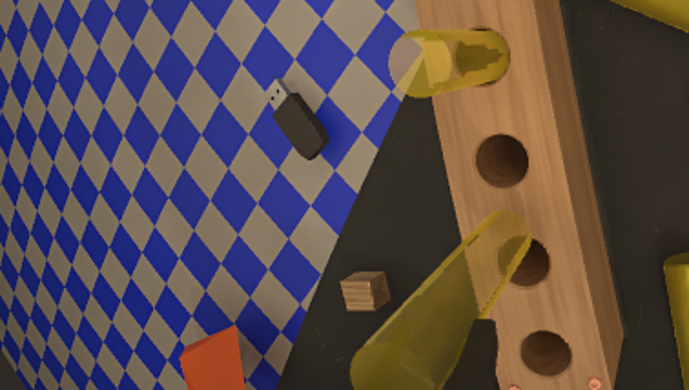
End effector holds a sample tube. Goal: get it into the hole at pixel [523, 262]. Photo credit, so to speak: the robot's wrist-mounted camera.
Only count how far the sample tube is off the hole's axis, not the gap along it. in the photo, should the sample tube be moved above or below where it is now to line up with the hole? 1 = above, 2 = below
2
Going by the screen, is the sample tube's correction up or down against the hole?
The correction is down on the screen.
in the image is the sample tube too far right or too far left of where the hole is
too far left
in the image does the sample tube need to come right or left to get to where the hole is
right
